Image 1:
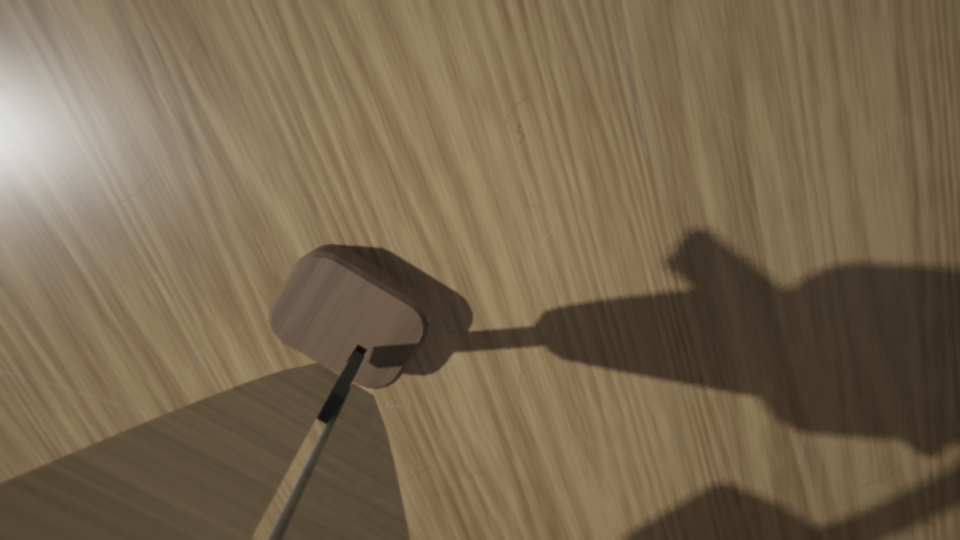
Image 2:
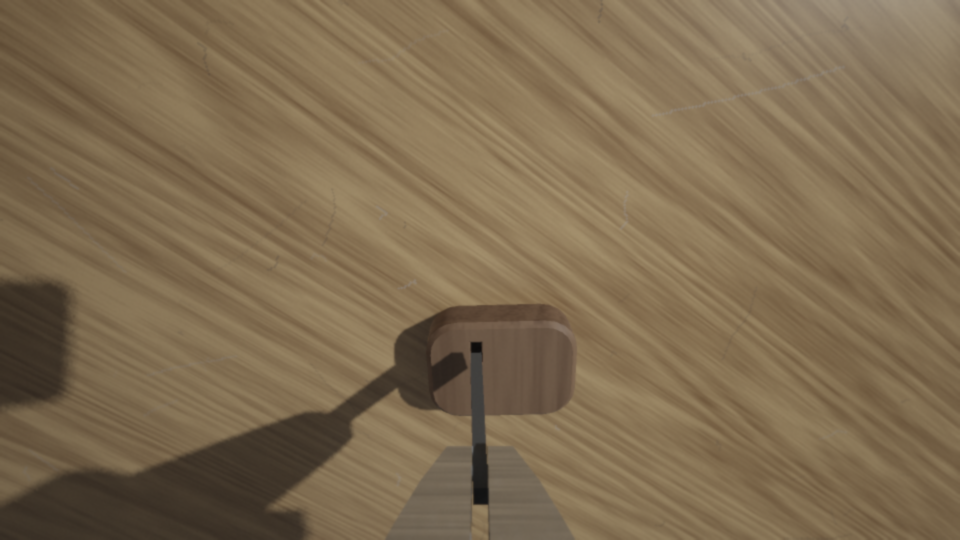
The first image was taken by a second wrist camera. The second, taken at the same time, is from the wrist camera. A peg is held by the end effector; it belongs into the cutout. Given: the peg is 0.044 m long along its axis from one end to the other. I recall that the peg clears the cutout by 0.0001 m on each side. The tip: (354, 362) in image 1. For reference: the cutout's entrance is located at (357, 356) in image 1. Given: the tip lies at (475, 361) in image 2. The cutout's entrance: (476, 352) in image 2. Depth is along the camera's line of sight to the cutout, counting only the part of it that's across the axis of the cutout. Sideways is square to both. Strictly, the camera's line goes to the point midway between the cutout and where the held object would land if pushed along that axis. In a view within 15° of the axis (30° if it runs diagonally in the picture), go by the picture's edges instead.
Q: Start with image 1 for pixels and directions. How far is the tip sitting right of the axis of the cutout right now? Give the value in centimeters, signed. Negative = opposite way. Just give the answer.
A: 0.00
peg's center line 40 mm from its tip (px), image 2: (480, 480)
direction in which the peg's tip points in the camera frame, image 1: [-0.14, -0.04, 0.99]
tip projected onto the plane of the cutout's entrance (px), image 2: (476, 352)
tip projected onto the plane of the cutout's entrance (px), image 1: (357, 356)
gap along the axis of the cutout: 0.52 cm
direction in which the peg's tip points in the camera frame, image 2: [-0.03, -0.56, 0.83]
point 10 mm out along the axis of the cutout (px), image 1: (350, 369)
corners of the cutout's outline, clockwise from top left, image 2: (469, 342), (481, 342), (482, 362), (470, 362)
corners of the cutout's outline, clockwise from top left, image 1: (358, 344), (367, 350), (356, 367), (347, 362)
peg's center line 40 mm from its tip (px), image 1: (331, 402)
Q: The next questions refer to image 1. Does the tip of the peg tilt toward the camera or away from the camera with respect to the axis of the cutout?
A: away
